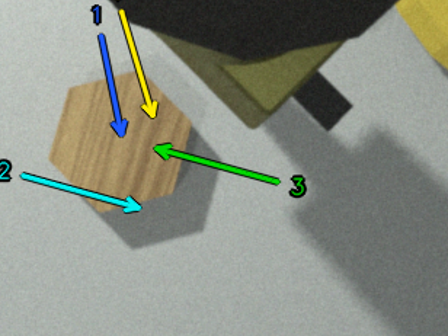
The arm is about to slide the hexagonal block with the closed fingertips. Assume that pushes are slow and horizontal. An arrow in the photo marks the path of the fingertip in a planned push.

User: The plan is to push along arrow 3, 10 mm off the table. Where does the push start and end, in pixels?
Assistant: From [277, 181] to [157, 148]

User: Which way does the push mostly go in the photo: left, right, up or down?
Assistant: left

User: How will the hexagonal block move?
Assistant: It slides along with almost no turn.
